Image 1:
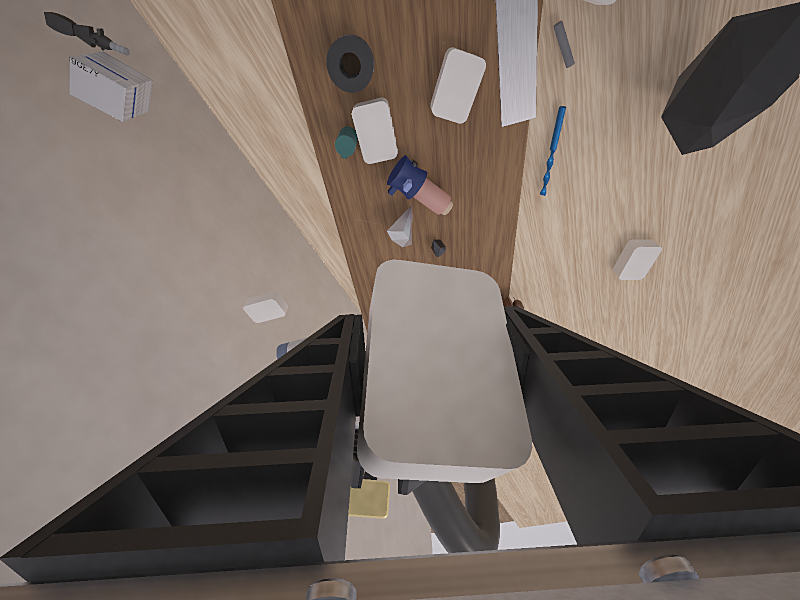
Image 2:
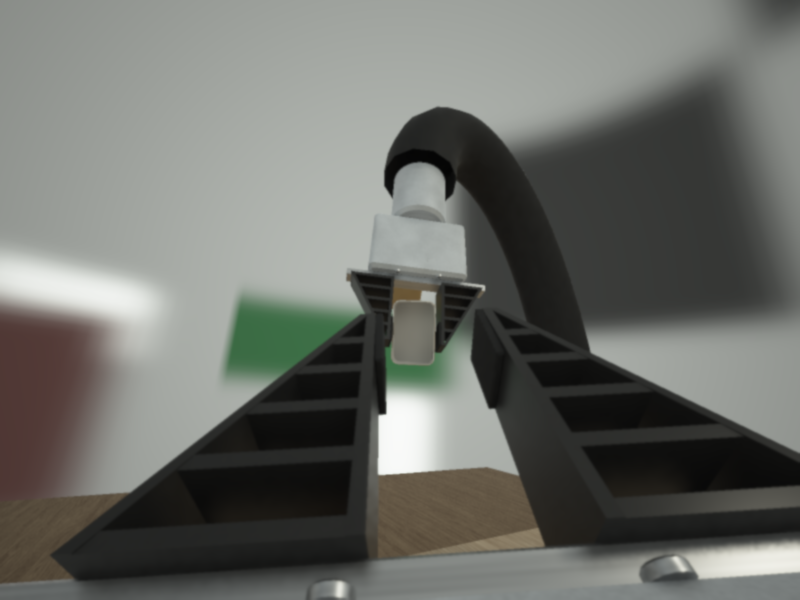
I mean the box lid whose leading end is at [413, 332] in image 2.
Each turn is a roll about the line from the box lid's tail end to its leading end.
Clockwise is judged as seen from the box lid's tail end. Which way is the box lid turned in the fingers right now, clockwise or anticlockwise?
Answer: clockwise
